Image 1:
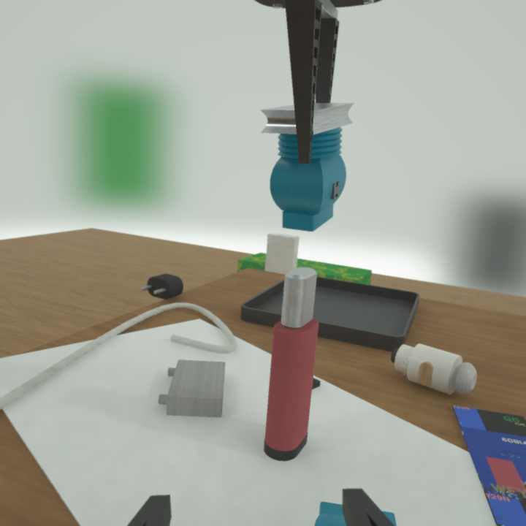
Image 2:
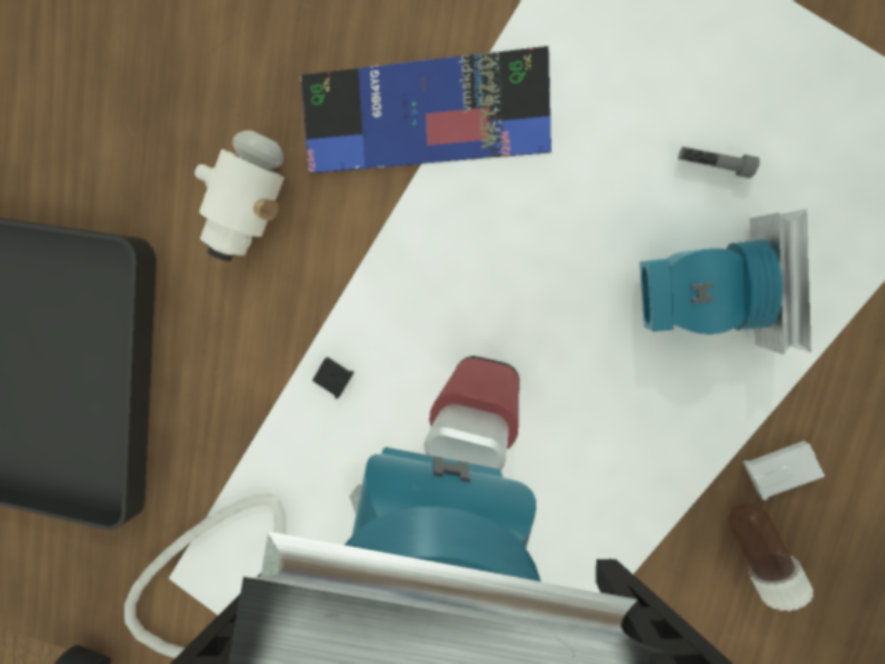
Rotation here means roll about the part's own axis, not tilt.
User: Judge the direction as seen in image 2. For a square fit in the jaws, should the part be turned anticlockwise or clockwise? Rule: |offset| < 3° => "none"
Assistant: Anticlockwise
